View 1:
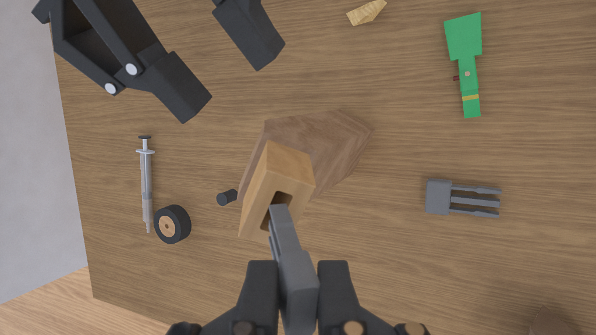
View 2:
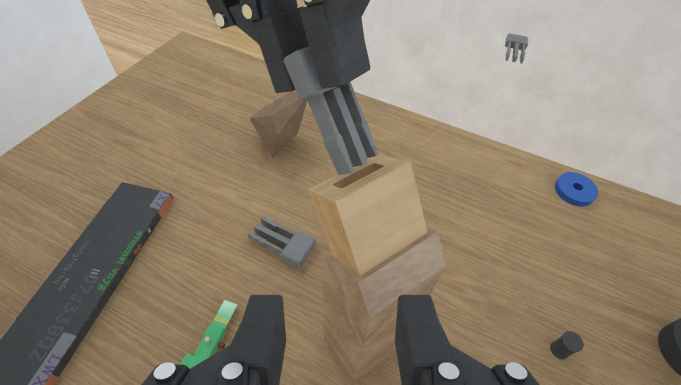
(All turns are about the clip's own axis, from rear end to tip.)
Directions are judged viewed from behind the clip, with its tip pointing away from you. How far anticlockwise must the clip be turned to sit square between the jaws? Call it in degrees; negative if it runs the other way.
3
